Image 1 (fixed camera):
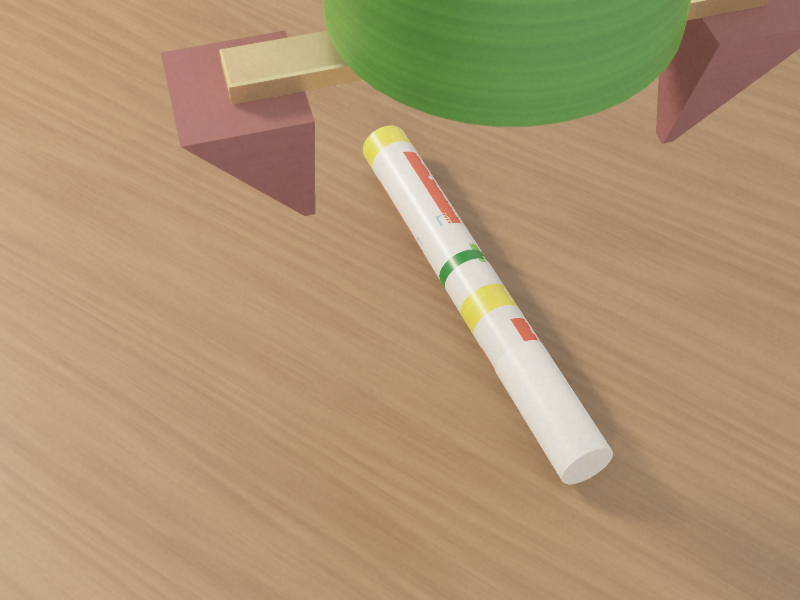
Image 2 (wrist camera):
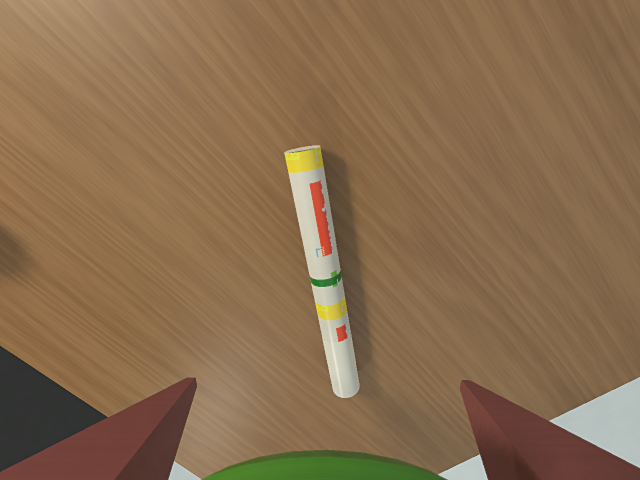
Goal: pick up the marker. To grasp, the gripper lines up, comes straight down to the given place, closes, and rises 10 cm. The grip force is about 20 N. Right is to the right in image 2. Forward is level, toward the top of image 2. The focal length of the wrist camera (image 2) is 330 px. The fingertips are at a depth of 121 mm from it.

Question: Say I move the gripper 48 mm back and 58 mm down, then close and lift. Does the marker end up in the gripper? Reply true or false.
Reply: true

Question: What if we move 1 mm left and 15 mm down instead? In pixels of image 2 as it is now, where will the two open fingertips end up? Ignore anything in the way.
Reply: (208, 353) and (445, 355)

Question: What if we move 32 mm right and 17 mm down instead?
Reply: (288, 350) and (524, 352)
